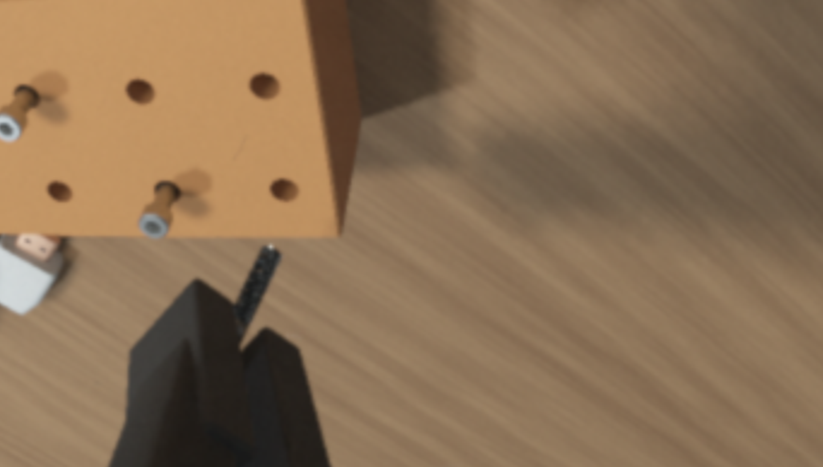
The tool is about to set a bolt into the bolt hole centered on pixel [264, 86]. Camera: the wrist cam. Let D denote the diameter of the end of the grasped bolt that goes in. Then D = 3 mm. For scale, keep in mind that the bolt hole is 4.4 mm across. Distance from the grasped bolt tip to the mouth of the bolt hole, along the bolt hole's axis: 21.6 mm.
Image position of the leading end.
[272, 251]

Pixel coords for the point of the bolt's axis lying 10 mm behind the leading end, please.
[239, 320]

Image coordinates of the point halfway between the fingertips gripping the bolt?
[214, 351]

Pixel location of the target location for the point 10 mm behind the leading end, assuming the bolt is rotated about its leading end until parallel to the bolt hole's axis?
[256, 310]

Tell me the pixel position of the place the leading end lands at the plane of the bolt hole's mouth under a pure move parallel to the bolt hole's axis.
[298, 147]

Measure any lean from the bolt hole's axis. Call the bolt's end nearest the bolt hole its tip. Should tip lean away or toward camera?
away

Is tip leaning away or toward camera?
toward

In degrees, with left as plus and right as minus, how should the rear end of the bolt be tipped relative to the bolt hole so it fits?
-9°

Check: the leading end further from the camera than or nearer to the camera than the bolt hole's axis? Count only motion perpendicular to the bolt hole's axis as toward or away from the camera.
Further

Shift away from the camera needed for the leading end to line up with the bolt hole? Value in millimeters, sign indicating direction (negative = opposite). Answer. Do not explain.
-8
